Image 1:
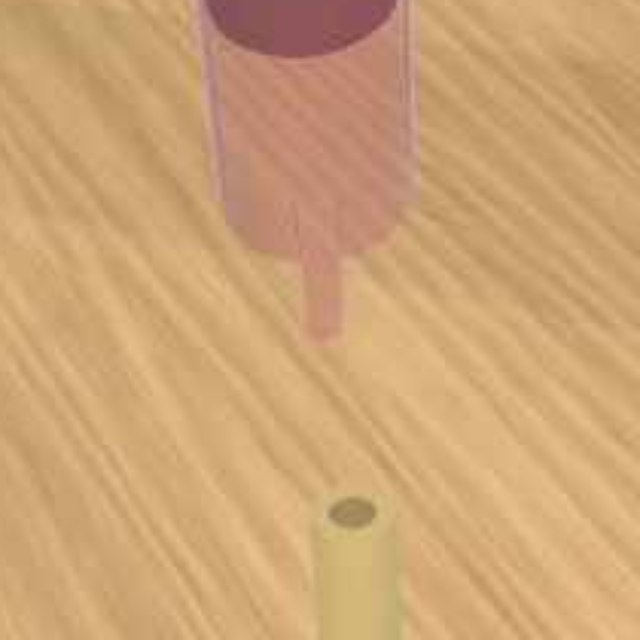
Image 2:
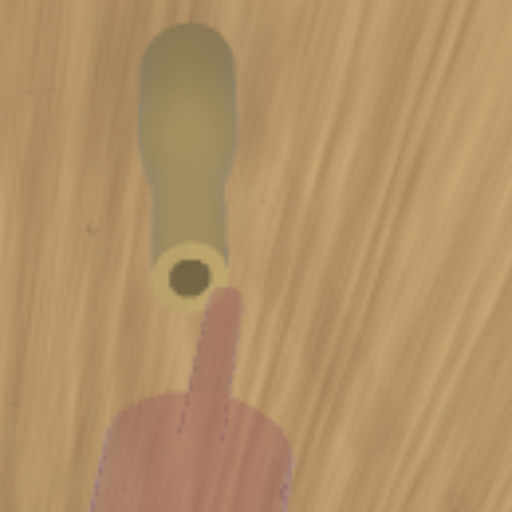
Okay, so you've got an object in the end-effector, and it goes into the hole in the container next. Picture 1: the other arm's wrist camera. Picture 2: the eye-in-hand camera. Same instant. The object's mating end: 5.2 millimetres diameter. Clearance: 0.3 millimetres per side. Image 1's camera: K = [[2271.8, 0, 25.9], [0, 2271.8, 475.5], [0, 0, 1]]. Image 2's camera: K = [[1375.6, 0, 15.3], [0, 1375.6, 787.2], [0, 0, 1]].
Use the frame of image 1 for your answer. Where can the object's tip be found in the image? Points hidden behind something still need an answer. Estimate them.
(325, 326)
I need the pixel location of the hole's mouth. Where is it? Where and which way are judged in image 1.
(353, 512)
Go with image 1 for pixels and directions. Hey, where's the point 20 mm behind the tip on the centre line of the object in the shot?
(317, 213)
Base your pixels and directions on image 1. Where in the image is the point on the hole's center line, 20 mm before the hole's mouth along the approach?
(345, 380)
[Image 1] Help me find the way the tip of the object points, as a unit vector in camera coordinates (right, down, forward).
[0.15, 0.57, 0.81]
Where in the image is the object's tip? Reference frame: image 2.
(225, 300)
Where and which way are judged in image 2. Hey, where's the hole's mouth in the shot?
(189, 278)
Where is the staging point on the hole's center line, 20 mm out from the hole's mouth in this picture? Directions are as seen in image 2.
(191, 365)
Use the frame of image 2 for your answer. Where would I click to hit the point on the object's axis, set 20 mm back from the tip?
(202, 428)
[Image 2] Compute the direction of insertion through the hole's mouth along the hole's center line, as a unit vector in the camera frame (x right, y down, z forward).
[0.07, -0.78, 0.62]
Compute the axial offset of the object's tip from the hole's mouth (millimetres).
20.6 mm
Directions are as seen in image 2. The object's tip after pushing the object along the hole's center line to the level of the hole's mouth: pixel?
(222, 211)
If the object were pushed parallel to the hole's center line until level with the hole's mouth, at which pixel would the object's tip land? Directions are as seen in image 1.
(334, 460)
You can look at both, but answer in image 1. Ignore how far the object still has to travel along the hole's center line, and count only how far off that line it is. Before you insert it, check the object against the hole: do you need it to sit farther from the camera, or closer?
Closer
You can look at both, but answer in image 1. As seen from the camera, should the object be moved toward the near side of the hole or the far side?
near
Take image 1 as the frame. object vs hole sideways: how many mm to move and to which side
1.9 mm, right
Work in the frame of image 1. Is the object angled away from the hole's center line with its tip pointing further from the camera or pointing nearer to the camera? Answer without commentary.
Further
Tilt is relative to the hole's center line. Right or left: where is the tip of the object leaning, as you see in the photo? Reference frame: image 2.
right
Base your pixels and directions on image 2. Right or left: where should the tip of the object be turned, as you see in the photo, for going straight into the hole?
left
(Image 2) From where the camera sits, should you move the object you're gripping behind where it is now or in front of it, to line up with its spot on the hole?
Behind
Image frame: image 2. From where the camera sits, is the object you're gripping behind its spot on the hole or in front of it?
In front
